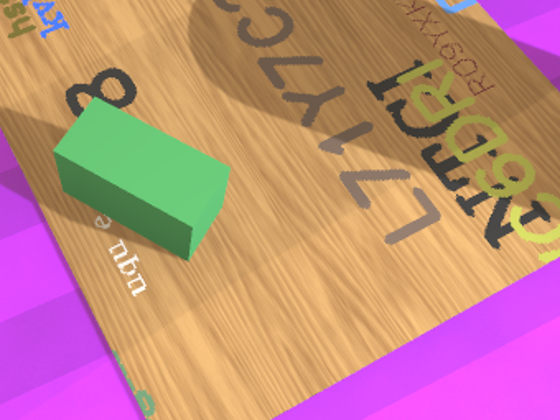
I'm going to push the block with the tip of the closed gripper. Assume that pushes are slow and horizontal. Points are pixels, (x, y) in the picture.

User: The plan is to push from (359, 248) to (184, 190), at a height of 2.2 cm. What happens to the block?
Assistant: It slides along with almost no turn.
